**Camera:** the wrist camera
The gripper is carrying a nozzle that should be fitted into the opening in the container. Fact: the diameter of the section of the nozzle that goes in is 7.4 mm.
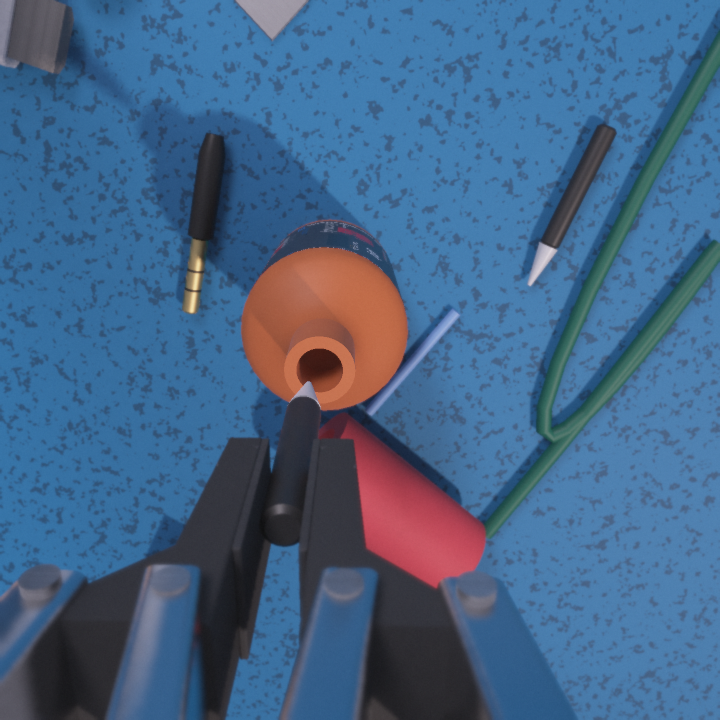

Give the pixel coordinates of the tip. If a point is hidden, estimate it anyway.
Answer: [308, 384]
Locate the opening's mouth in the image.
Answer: [319, 370]
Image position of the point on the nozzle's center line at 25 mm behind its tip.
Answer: [301, 427]
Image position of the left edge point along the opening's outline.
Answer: [296, 367]
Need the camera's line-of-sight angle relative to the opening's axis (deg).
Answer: 20
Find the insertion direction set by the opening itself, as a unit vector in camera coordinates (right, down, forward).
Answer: [0.00, -0.32, 0.95]
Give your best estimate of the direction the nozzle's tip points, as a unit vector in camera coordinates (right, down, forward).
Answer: [0.01, -0.32, 0.95]
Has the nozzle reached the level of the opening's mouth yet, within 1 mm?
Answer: no
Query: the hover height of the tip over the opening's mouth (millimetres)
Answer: 11
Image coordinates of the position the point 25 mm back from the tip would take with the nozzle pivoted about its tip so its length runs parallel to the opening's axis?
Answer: [301, 427]
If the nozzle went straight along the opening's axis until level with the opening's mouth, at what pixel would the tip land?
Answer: [311, 368]
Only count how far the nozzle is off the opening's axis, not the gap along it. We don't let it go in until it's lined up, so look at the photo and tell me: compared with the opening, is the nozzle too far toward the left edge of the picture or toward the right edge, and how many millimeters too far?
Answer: Toward the left edge, 2 mm
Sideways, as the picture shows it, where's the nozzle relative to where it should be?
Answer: Too far left
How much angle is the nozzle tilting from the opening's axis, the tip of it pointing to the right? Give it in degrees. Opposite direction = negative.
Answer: 0
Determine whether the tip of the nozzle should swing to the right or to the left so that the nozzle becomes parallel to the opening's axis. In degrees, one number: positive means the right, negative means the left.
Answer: 0
